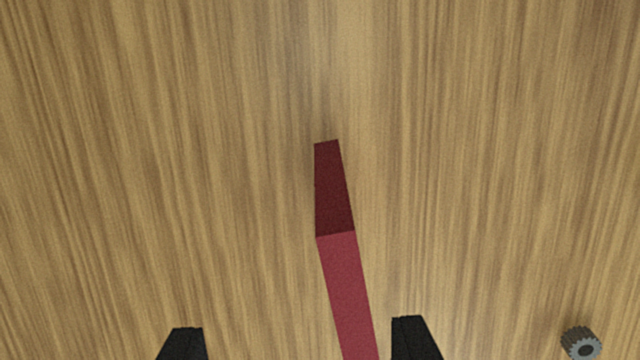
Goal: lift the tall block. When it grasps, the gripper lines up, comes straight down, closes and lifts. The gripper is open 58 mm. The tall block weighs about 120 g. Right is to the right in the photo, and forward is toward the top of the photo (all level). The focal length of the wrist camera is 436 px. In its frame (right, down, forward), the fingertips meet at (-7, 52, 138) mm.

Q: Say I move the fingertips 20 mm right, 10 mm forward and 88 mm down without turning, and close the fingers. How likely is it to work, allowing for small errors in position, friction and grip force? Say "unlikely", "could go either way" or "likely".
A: likely

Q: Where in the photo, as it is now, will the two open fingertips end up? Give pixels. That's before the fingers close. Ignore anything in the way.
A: (285, 201) and (402, 195)

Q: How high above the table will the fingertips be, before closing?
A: 74 mm

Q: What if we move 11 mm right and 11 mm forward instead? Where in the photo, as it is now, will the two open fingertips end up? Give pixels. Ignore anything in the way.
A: (238, 320) and (427, 310)

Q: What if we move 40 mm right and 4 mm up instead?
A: (334, 356) and (522, 346)

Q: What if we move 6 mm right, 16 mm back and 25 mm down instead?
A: (240, 332) and (391, 324)

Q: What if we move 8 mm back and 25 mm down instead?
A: (224, 315) and (378, 306)

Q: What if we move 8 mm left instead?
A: (183, 349) and (366, 339)

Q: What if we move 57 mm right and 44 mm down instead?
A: (371, 267) and (512, 260)
